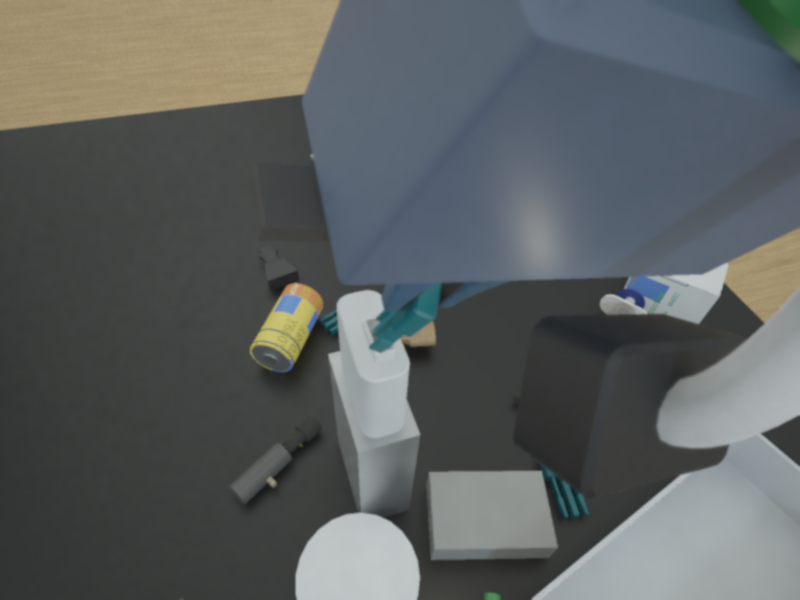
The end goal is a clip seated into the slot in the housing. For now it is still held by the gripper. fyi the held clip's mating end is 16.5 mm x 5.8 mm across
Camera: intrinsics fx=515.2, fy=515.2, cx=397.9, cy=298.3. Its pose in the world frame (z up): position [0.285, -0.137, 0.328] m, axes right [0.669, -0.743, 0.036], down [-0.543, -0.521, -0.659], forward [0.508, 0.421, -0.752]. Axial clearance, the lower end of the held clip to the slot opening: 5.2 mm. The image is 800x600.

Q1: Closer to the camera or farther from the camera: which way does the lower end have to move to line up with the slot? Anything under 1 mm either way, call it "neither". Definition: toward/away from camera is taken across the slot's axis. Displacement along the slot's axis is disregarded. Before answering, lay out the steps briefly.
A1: Lower end at (378,334), slot at (378,334)
Gap along the axis ≈ 5.2 mm
Pushed straight in, it lands at (378,342)
Its miss has a component of 8.5 px closer to the camera
Scale that way ≈ 1.94 px/mm
Offset = 8.5 / 1.94 = 4.4 mm
So: Farther
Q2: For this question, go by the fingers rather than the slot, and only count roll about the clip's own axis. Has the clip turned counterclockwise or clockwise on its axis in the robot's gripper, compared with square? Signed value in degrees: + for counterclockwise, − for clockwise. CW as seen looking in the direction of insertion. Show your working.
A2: Across its lower end, its midline runs from (372,332) to (385,337)
Square in the fingers, that would run from (372,335) to (385,334)
So it's rolled about 27° clockwise
So: -27
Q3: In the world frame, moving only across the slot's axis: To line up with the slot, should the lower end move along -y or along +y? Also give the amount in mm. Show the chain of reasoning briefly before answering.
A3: Move right ≈ -0.1 mm, along [0.68, -0.73, 0.00]
Move farther from the camera ≈ 4.4 mm, along [0.73, 0.68, 0.00]
y: -0.1 × -0.73 + 4.4 × 0.68 = 3.1 mm
So: +y, 3.1 mm
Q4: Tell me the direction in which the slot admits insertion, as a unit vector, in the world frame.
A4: [0.00, 0.00, -1.00]
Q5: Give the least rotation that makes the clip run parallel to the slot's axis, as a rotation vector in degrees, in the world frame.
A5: [-27, -5, 0]
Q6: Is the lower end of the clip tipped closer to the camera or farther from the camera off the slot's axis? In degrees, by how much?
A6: Farther, 15°
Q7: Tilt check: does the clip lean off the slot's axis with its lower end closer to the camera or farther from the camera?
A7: Farther
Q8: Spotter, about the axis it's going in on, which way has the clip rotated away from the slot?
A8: Clockwise
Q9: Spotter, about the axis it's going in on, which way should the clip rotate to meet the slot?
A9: Counterclockwise
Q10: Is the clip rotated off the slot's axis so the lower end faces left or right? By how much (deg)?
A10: Left, 23°
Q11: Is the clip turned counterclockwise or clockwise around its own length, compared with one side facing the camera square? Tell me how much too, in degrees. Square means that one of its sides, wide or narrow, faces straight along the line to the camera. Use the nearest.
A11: Counterclockwise, 31°
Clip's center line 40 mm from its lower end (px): (425,294)
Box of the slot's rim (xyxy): [365, 316, 392, 352]
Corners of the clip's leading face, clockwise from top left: (376,316), (388,321), (381,353), (368,348)
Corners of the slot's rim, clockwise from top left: (365,320), (379,316), (392,348), (377,352)
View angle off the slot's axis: 37°
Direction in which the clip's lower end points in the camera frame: [-0.43, 0.40, 0.81]
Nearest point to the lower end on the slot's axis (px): (378,326)
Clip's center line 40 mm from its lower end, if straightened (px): (379,264)
